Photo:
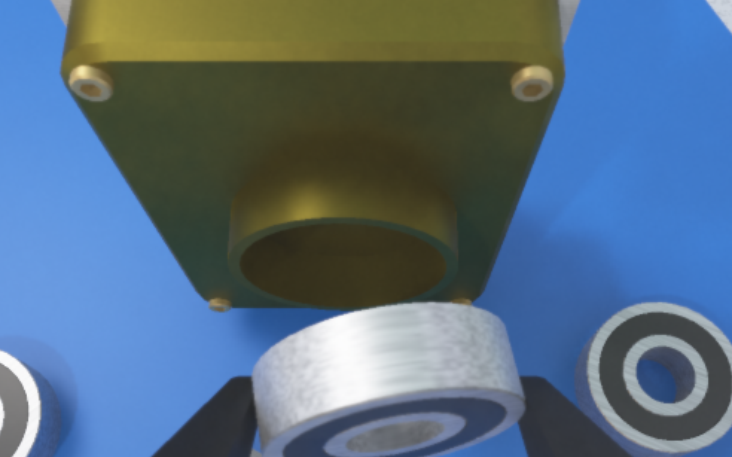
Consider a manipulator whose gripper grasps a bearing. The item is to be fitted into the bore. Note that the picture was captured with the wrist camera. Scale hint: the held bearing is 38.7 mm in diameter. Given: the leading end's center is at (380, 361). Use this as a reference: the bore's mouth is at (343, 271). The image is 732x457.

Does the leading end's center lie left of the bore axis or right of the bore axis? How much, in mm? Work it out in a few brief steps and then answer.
Leading end at (380, 361), bore at (343, 271)
Gap along the axis ≈ 24.0 mm
Pushed straight in, it lands at (380, 219)
Its miss has a component of 36.1 px right
Scale that way ≈ 5.69 px/mm
Offset = 36.1 / 5.69 = 6.3 mm
Answer: right, 6.3 mm
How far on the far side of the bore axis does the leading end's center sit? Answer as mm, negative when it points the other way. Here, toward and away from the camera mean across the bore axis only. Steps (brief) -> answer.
Leading end at (380, 361), bore at (343, 271)
Gap along the axis ≈ 24.0 mm
Pushed straight in, it lands at (380, 219)
Its miss has a component of 51.7 px toward the camera
Scale that way ≈ 2.47 px/mm
Offset = 51.7 / 2.47 = 20.9 mm
Answer: -20.9
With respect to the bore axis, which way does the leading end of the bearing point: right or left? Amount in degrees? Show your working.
Leading end at (380, 361)
10 mm back along its center line: (392, 424)
If it were straight, that would be at (380, 427)
The difference has a component of 11.9 px right
At about 6.81 px/mm, that's 11.9 / 6.81 = 1.7 mm
Its tail end leans asin(1.7 / 10) = 10° that way, so its leading end points left
Answer: left, 10°
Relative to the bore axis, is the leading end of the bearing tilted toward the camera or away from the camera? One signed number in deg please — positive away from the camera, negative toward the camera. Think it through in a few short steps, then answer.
Leading end at (380, 361)
10 mm back along its center line: (392, 424)
If it were straight, that would be at (380, 427)
The difference has a component of 1.2 px toward the camera
At about 1.36 px/mm, that's 1.2 / 1.36 = 0.9 mm
Its tail end leans asin(0.9 / 10) = 5° that way, so its leading end points away from the camera
Answer: 5
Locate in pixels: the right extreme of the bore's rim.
(445, 272)
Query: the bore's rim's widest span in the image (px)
207 px
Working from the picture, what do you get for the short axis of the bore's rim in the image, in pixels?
83 px
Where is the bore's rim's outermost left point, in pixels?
(240, 270)
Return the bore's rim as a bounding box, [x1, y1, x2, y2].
[239, 223, 446, 307]
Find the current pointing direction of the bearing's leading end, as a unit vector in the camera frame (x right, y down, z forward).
[-0.18, -0.91, 0.38]
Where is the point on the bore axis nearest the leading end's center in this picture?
(341, 394)
